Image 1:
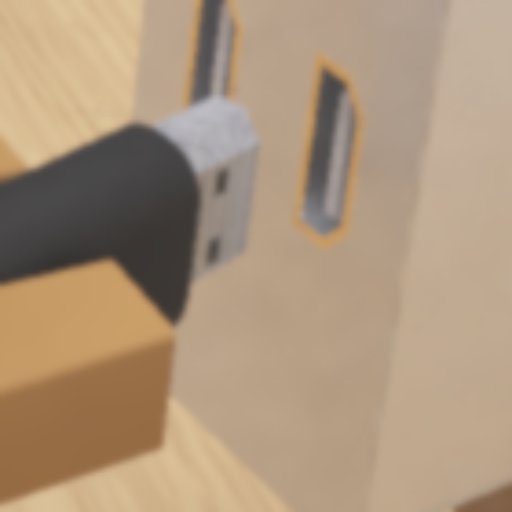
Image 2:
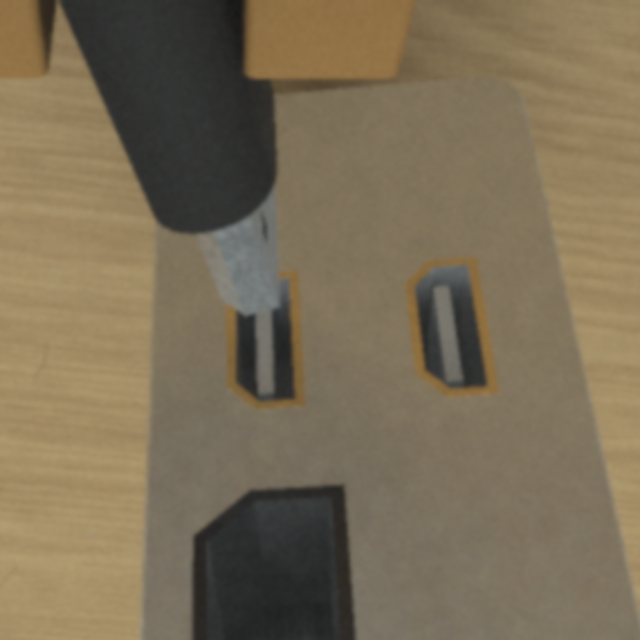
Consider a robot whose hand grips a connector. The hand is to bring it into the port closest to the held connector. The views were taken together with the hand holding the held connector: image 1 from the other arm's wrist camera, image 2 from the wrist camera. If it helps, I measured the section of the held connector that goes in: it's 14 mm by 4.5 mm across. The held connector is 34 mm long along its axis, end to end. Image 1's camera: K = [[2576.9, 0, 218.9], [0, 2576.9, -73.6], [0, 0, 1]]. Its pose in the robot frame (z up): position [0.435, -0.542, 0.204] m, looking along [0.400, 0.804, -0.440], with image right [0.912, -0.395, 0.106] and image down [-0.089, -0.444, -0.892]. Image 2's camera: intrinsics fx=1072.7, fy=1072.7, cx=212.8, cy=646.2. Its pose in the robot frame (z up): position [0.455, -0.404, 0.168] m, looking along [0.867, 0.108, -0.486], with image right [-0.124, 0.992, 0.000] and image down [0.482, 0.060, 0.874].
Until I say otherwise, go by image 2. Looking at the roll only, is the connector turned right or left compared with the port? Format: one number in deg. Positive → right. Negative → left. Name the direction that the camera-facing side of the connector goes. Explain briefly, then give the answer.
Across its tip, its midline runs from (223, 258) to (278, 244)
Matched to the port, that would run from (223, 258) to (278, 244)
So it's rolled about 0°
=> 0
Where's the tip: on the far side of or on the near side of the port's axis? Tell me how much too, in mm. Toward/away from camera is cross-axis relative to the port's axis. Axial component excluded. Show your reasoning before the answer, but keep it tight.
Image 2: tip at (250, 251), port at (263, 338)
Image 1: tip at (232, 184), port at (330, 158)
Let g be the gap along the axis, d the offset away from image 2's camera, and s the offset to the right in image 2
s ≈ -0.5 mm
In image 2 it looks 6.7 mm out along the axis: 0.71 g + 0.71 d = 6.7
In image 1 it looks -0.2 mm across the axis (down is positive): 0.8 d - 0.6 s = -0.2
Solving: g = 10.1 mm, d = -0.6 mm
=> Near side, 0.6 mm
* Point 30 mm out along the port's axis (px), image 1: (6, 255)
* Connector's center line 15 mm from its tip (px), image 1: (96, 254)
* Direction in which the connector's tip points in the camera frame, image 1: [0.66, -0.27, 0.70]
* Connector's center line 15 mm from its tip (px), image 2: (189, 80)
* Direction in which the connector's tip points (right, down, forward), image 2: [0.31, 0.46, 0.83]
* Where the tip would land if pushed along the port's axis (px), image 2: (258, 344)
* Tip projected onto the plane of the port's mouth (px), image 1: (335, 153)
